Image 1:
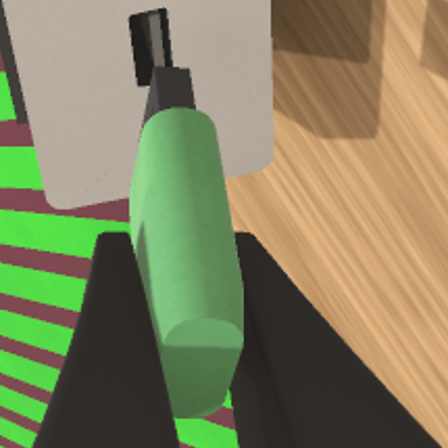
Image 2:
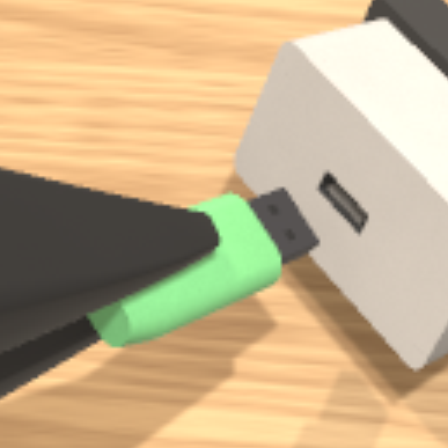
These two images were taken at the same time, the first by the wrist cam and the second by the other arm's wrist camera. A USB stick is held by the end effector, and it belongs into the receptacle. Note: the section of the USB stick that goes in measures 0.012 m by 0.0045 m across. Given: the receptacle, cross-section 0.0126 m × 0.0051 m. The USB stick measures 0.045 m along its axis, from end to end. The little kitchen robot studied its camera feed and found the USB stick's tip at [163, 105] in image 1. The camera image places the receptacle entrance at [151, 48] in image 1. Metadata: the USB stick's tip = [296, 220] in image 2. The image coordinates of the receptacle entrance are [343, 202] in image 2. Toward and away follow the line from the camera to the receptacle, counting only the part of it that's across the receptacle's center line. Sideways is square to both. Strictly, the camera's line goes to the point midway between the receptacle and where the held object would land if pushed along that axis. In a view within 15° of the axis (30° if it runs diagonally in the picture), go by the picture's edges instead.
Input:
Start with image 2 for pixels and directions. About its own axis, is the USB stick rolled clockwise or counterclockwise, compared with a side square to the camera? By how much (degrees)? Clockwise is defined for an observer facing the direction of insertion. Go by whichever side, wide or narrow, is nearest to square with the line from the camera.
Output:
Counterclockwise, 16 degrees
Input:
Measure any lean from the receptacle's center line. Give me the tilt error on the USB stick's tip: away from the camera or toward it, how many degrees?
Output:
Away from the camera, 8°
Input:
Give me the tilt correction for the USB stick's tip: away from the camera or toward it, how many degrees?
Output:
Toward the camera, 8°
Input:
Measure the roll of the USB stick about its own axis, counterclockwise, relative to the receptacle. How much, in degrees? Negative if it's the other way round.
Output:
-15
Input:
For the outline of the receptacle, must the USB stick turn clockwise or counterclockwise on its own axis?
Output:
Counterclockwise
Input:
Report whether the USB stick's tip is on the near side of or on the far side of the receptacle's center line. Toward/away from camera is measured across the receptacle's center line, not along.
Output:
Near side
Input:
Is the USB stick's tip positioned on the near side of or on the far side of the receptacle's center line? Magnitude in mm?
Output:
Near side, 0.8 mm
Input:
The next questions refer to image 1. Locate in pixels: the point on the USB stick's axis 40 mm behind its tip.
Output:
[191, 333]
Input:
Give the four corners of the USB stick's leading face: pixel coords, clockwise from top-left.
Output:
[153, 64], [190, 67], [172, 143], [138, 141]
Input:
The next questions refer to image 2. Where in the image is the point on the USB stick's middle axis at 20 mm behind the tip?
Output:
[216, 252]
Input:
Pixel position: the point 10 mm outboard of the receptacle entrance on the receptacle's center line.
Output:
[302, 217]
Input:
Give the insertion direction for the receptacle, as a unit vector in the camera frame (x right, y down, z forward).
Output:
[0.61, -0.17, 0.77]
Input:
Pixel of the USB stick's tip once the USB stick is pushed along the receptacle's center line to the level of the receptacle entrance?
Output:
[345, 201]
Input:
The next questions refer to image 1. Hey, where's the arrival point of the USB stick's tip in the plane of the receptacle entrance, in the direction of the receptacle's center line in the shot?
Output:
[146, 46]
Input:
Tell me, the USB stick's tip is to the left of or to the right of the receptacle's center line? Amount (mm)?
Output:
Left, 0.5 mm
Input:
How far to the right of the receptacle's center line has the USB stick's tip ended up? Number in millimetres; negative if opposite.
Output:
-0.5
